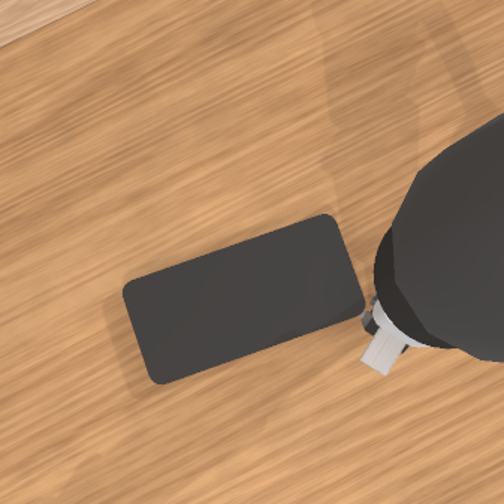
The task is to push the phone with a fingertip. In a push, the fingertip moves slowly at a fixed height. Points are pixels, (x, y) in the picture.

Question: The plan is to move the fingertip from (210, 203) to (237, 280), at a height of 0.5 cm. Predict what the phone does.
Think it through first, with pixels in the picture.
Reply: In the picture, it goes mostly down.
The center of mass is at (244, 298).
The push's line passes through the center of mass.
Pushing down, through the center of mass, slides it with almost no turn.
Answer: It slides along with almost no turn.
